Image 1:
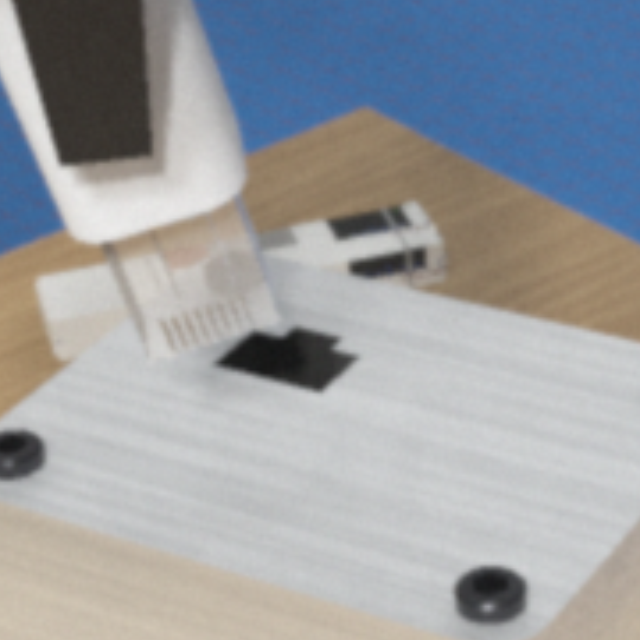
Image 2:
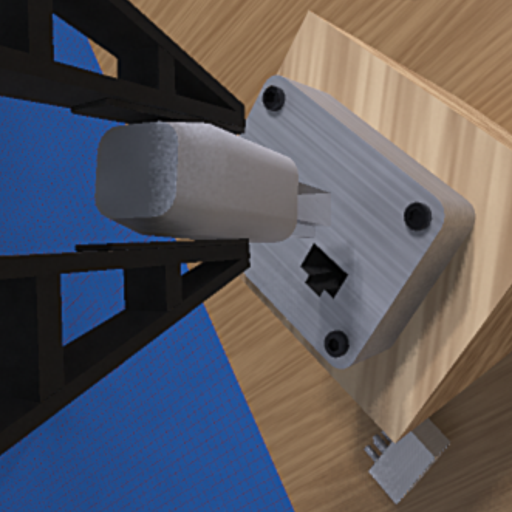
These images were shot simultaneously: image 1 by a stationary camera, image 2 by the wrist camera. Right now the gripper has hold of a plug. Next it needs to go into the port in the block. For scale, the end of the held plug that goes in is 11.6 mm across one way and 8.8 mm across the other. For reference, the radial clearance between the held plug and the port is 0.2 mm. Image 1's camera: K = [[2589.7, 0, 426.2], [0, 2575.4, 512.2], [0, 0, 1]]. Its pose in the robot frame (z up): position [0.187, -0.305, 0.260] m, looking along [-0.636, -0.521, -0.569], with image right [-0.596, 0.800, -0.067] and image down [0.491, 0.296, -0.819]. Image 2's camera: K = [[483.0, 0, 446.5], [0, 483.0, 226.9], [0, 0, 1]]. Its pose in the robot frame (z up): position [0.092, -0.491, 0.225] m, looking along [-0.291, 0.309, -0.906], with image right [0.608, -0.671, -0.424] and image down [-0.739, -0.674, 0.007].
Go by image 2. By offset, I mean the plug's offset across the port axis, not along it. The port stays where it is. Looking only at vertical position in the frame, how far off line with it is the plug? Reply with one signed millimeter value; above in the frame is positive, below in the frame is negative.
+13.0 mm

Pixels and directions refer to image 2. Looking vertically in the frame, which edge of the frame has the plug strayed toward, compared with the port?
The top edge

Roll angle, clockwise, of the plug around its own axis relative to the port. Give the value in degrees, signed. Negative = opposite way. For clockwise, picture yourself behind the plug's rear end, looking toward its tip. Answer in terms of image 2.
-39

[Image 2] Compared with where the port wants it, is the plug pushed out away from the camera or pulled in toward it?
Pulled in

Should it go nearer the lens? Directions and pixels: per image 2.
No

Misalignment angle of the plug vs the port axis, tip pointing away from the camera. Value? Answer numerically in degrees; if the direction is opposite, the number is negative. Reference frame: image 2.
+12

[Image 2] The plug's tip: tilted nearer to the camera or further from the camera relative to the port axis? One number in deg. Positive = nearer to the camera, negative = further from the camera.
-12
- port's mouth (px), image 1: (286, 360)
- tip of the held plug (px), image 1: (212, 321)
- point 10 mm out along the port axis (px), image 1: (275, 267)
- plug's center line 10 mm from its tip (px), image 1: (175, 229)
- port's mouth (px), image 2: (323, 270)
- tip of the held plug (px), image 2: (304, 210)
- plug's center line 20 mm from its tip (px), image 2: (240, 195)
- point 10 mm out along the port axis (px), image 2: (292, 274)
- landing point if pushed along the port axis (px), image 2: (344, 212)
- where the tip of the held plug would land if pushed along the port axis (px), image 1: (229, 445)

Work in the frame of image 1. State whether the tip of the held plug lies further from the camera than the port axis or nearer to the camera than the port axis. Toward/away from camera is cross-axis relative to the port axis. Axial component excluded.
nearer

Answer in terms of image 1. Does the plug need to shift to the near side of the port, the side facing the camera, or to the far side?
far
